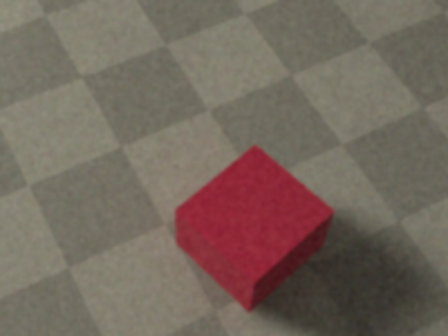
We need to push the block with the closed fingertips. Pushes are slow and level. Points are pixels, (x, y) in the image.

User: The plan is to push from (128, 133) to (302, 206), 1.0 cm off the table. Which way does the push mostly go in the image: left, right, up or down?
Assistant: right

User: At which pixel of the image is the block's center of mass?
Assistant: (252, 227)

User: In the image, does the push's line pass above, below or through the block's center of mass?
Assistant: Above it

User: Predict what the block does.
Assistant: It slides, and turns clockwise by about 45° (seen from above).
